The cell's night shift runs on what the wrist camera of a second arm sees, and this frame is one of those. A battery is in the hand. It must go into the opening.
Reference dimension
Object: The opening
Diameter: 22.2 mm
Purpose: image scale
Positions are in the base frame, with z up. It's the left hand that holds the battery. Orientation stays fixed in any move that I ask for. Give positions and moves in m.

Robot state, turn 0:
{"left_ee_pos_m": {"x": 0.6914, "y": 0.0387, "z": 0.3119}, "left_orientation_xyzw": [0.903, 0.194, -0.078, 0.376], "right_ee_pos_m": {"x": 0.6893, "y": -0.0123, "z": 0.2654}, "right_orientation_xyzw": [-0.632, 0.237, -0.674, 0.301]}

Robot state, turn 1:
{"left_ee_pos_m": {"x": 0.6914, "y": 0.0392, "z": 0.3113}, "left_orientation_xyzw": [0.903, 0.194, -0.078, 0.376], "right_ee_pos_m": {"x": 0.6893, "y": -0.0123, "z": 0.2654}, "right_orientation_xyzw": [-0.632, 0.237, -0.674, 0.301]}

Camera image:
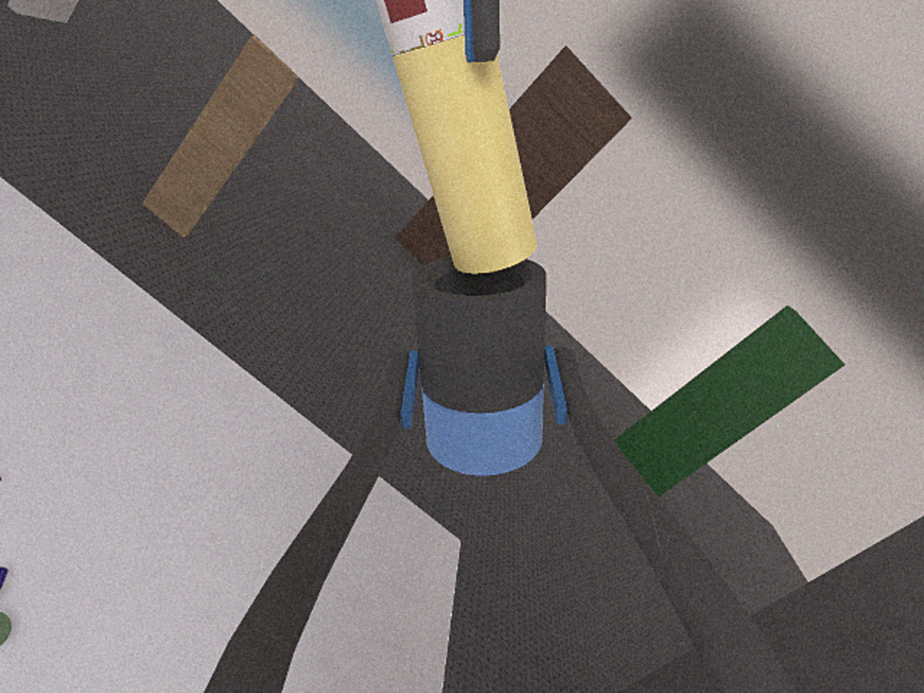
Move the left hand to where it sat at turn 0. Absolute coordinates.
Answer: {"x": 0.6914, "y": 0.0387, "z": 0.3119}
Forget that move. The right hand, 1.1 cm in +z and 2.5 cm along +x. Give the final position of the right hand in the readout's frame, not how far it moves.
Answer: {"x": 0.7143, "y": -0.0123, "z": 0.2764}
